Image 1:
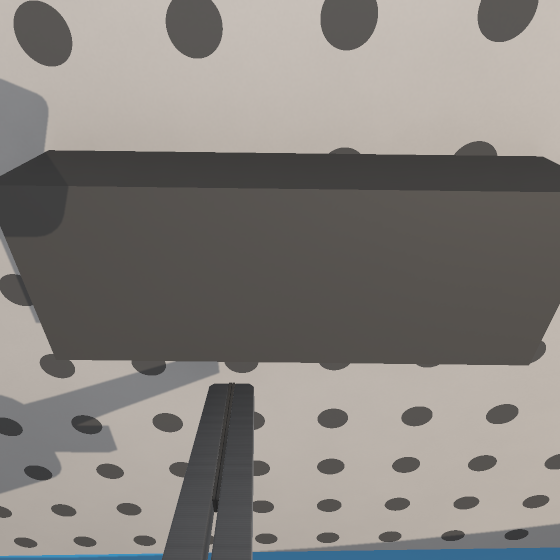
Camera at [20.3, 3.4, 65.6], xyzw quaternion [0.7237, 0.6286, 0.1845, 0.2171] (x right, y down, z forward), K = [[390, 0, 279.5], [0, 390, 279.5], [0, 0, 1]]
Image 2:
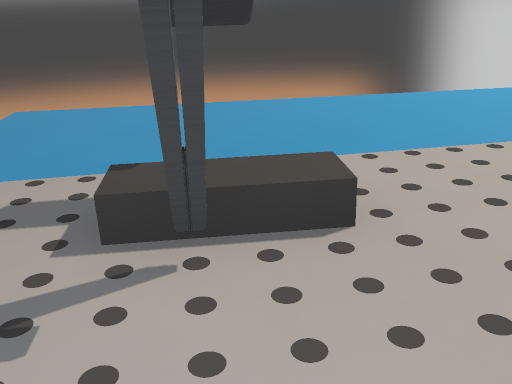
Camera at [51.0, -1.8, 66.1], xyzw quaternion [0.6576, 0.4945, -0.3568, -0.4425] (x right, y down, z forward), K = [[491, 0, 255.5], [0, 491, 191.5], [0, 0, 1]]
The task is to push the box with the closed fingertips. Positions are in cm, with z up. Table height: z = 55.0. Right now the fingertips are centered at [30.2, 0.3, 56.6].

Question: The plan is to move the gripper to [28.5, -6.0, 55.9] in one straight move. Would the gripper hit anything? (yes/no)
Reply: no

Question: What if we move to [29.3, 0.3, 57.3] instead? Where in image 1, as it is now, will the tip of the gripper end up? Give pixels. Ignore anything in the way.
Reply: [224, 384]

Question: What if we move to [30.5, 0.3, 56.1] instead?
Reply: [236, 383]

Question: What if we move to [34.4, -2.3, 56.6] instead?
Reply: [190, 466]

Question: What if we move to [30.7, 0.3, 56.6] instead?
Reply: [235, 395]

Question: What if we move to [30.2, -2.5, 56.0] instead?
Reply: [158, 381]
